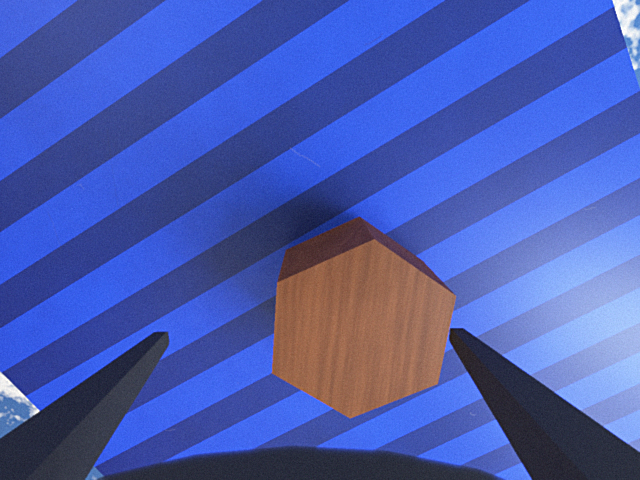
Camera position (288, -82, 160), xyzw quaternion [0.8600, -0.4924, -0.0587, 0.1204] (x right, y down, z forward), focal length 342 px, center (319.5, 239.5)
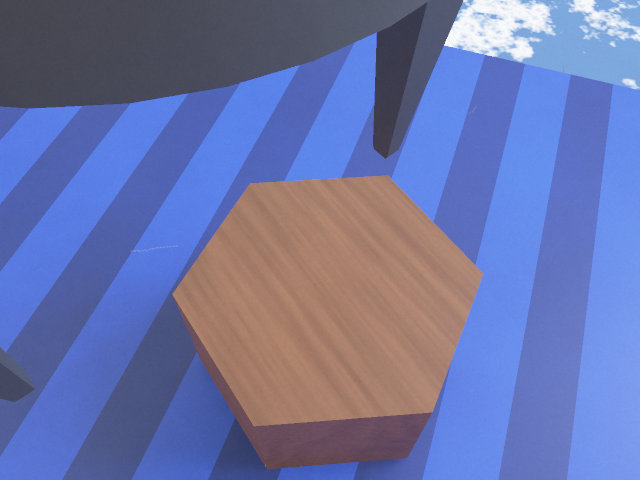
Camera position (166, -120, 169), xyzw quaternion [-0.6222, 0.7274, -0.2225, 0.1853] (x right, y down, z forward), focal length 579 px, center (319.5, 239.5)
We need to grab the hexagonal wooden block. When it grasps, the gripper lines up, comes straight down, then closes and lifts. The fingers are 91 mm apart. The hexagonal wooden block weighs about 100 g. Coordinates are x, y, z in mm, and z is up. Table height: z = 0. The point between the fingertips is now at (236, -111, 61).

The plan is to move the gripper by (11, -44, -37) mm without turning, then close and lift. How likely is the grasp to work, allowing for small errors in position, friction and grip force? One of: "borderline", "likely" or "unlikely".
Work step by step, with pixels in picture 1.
Open fingertips: (306, 316) and (511, 313)
Their height above the table: 24 mm
Way in: a finger hits the hexagonal wooden block at (297, 332).
Answer: unlikely
